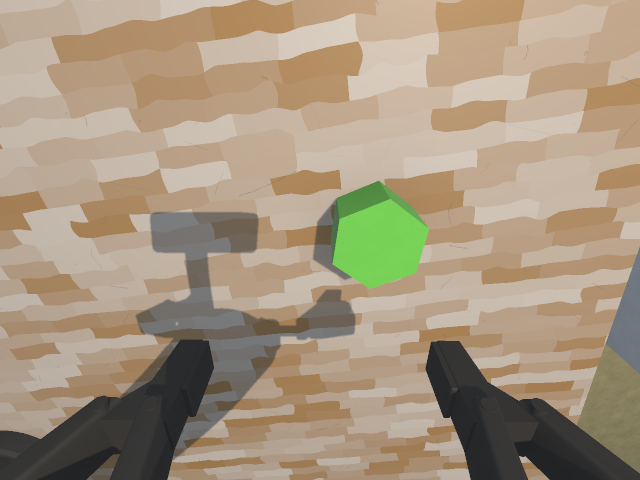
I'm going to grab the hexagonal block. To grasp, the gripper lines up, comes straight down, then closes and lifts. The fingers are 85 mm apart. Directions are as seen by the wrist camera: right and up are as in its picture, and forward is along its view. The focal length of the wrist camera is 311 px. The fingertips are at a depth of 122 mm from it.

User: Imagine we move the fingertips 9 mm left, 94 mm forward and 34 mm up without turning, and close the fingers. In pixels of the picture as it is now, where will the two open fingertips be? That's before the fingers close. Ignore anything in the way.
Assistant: [246, 255] and [368, 255]

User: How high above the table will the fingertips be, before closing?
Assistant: 11 mm

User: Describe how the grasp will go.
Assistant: A finger hits the hexagonal block on the way in.

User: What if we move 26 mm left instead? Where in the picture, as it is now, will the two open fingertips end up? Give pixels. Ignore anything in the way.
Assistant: [145, 353] and [361, 354]

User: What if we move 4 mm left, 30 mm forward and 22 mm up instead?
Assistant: [225, 286] and [398, 287]

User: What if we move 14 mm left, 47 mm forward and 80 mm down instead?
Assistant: [216, 468] and [372, 469]

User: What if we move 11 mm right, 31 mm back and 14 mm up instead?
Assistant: [213, 344] and [503, 346]
